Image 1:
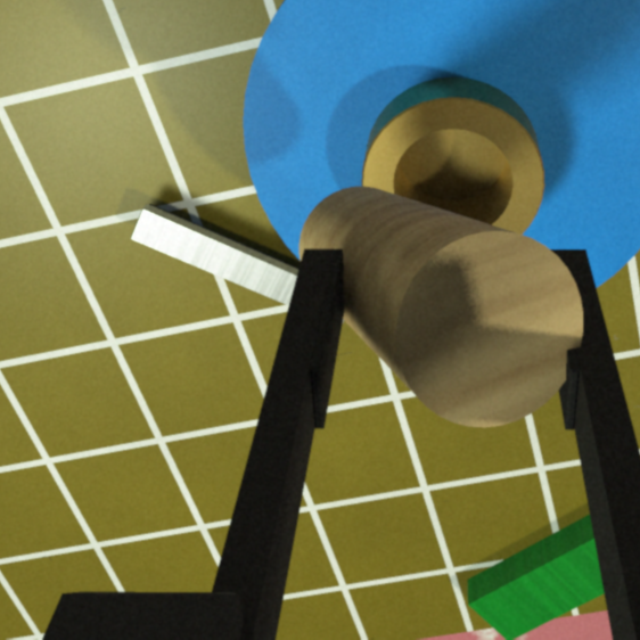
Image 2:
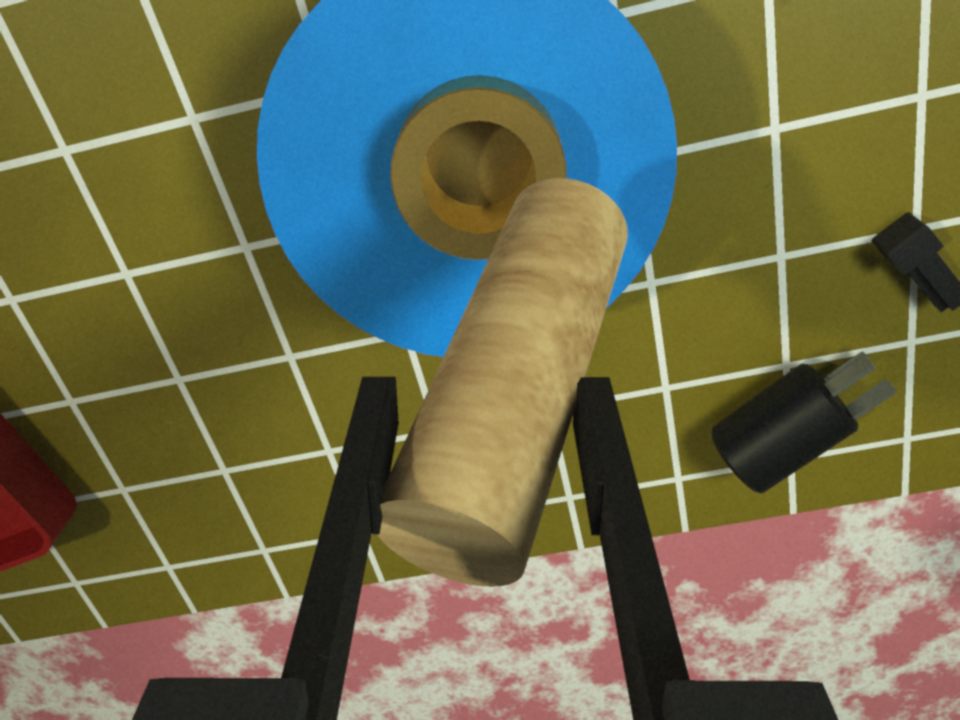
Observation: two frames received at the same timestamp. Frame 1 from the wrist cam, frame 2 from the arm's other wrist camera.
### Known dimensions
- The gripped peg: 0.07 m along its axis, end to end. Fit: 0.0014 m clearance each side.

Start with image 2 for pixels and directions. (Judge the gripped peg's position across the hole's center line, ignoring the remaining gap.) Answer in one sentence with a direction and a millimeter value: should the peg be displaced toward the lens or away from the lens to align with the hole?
It should be displaced 3 mm toward the lens.
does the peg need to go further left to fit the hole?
yes
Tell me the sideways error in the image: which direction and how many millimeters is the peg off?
Right, 18 mm
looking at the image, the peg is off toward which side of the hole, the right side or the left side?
the right side
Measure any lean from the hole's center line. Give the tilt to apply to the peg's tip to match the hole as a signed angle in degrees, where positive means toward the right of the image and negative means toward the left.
-20°
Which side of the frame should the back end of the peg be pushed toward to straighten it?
Right
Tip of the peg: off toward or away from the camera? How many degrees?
Toward, 18°
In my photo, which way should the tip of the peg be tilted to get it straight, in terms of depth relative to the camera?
Away from the camera
